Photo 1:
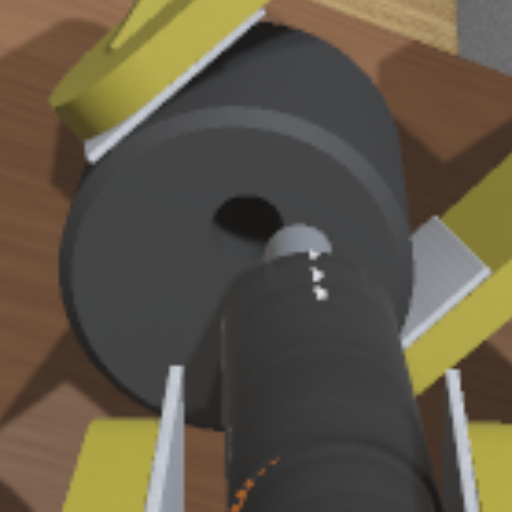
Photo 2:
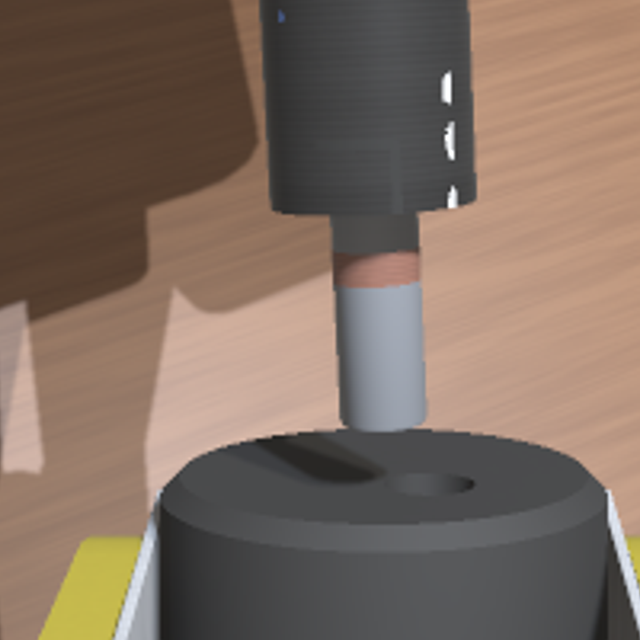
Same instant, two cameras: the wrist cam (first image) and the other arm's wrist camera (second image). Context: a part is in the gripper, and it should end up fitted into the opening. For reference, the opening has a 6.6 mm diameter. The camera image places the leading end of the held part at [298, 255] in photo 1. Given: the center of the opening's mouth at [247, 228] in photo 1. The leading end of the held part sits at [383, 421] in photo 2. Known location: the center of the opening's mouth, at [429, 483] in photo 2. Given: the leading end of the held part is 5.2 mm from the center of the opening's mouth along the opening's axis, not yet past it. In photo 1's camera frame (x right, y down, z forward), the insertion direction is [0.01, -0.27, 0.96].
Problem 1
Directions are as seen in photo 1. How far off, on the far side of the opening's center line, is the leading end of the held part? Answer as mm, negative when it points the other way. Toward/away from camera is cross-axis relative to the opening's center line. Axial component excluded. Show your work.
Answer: Photo 1: tip at [298, 255], opening at [247, 228]
Photo 2: tip at [383, 421], opening at [429, 483]
Let g be the gap along the axis, d the offset away from photo 1's camera, and s the offset to the right in photo 1
s ≈ 4.7 mm
In photo 1 it looks 1.9 mm out along the axis: 0.39 g + 0.92 d - 0.03 s = 1.9
In photo 2 it looks 4.2 mm out along the axis: 0.97 g + 0.16 d - 0.18 s = 4.2
Solving: g = 5.2 mm, d = 0.0 mm
Final answer: 0.0
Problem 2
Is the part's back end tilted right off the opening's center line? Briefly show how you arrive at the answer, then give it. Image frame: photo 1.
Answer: Tip at [298, 255]
30 mm back along its center line: [321, 423]
If it were straight, that would be at [292, 423]
The difference has a component of 29.0 px right
At about 13.88 px/mm, that's 29.0 / 13.88 = 2.1 mm
Its back end leans asin(2.1 / 30) = 4° that way, so its tip points left
Final answer: yes
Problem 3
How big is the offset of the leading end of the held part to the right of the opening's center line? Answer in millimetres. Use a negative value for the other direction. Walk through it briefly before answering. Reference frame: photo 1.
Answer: Tip at [298, 255], opening at [247, 228]
Gap along the axis ≈ 5.2 mm
Pushed straight in, it lands at [298, 232]
Its miss has a component of 51.8 px right
Scale that way ≈ 11.02 px/mm
Offset = 51.8 / 11.02 = 4.7 mm
Final answer: 4.7
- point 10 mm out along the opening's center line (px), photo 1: [242, 273]
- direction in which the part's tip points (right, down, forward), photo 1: [-0.06, -0.28, 0.96]
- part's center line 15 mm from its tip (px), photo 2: [373, 205]
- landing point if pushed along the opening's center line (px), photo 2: [383, 495]
